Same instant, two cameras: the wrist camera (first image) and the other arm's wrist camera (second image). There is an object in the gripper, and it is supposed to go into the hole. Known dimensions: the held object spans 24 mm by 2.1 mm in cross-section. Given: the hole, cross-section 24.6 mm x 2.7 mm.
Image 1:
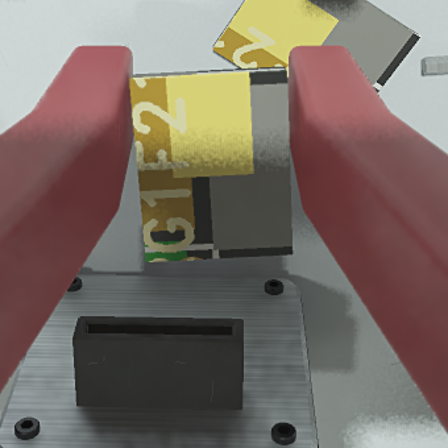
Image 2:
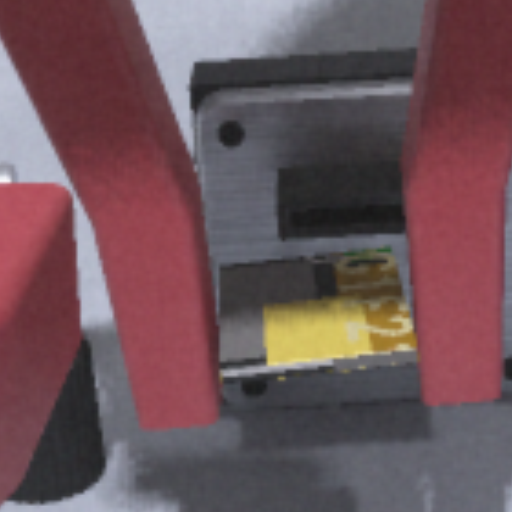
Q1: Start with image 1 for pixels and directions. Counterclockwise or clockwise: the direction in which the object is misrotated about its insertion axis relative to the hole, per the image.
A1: counterclockwise

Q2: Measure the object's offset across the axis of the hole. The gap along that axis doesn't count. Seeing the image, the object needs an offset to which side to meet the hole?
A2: The left

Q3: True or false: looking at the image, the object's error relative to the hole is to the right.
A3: True

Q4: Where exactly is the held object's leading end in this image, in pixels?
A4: [219, 255]

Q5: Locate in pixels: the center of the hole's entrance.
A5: [159, 327]

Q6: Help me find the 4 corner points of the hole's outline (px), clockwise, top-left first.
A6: [87, 321], [232, 323], [232, 333], [85, 330]

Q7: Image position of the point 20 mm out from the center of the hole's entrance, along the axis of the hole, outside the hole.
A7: [156, 221]

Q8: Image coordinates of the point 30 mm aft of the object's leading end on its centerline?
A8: [208, 84]

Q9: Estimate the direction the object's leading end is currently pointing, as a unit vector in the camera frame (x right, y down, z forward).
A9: [0.06, 0.94, 0.32]

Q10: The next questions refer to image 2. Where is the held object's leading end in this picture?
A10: [306, 262]

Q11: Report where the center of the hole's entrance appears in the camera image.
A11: [374, 215]

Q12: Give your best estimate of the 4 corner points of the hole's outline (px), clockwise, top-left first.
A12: [289, 211], [458, 201], [459, 218], [290, 229]

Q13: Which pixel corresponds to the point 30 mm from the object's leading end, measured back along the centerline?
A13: [318, 359]

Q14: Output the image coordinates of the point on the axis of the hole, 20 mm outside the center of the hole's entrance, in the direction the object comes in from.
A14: [379, 269]

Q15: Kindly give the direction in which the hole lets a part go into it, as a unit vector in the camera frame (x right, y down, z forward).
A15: [-0.03, -0.37, 0.93]

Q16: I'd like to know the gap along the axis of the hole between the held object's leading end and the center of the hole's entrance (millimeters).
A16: 13.2 mm

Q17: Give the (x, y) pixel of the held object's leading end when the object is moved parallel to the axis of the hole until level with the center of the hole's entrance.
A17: [306, 227]

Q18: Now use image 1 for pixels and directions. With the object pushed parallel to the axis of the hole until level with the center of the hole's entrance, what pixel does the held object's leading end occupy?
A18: [219, 324]

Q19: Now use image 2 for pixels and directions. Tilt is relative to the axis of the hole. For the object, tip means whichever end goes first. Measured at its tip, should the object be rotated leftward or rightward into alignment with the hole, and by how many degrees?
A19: Rightward, 3°
